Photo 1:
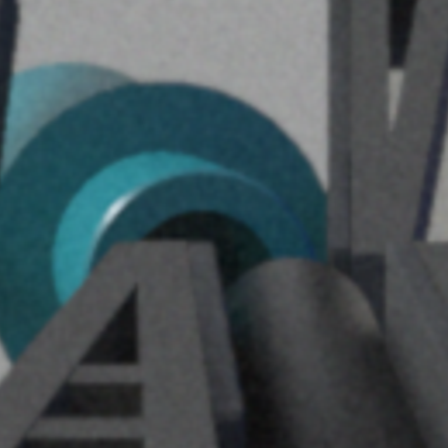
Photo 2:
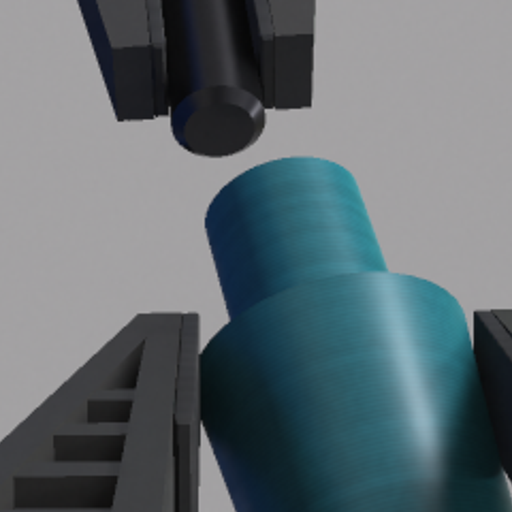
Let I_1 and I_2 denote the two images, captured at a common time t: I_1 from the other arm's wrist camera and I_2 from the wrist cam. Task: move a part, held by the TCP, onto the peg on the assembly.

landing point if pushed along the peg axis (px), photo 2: x=267, y=126
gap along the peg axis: 10.9 mm
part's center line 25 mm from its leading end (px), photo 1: x=144, y=249
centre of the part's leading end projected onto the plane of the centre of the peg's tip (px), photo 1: x=208, y=335
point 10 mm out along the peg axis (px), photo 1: x=279, y=292
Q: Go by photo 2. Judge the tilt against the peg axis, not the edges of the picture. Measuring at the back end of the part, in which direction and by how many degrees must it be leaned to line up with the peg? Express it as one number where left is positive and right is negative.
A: +6°
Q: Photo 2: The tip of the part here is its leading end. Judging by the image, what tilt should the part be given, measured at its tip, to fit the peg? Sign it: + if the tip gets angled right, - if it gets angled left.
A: 6°
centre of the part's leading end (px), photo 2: x=281, y=207
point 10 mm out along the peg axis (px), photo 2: x=230, y=204
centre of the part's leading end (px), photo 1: x=201, y=288
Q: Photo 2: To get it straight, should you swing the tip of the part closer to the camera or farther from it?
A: farther
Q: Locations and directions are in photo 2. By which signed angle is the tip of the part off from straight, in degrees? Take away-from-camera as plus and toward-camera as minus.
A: -8°
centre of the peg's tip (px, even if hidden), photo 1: x=291, y=335
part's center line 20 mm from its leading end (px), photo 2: x=341, y=397
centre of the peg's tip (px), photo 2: x=219, y=130
